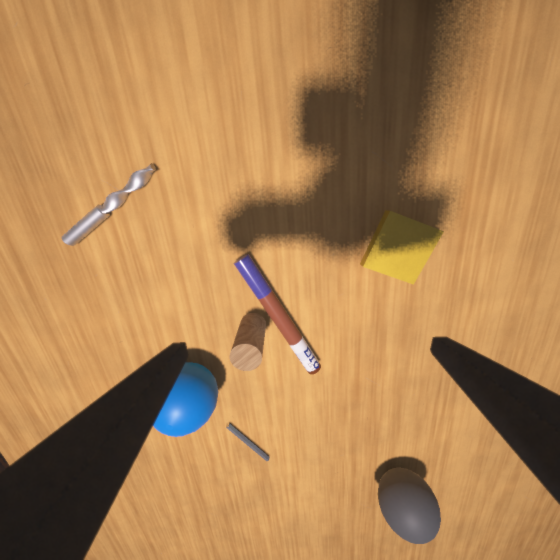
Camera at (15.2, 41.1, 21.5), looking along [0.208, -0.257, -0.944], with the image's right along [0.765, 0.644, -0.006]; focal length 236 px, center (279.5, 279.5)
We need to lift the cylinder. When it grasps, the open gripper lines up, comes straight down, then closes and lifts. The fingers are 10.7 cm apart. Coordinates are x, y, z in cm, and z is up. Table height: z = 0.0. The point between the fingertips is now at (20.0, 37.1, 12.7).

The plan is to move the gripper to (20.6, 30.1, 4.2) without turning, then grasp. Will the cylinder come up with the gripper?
Yes

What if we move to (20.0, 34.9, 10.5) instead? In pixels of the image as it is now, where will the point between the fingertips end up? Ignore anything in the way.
(276, 349)

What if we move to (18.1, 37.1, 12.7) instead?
(273, 320)

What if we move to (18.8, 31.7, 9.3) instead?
(229, 359)

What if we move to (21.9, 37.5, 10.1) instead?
(333, 332)
